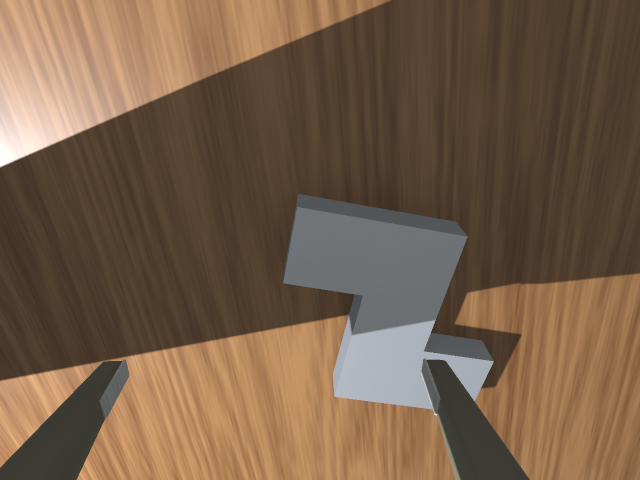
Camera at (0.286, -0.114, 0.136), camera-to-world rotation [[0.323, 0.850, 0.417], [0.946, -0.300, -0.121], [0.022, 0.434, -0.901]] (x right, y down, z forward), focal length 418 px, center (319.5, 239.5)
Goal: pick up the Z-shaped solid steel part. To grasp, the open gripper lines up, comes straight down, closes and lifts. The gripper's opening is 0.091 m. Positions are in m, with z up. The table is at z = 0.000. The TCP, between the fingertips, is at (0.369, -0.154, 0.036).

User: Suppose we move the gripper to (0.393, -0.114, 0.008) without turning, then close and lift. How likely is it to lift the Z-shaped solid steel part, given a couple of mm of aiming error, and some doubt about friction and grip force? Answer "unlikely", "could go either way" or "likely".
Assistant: likely

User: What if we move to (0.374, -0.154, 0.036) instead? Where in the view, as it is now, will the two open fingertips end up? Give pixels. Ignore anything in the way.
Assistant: (137, 380) and (425, 378)
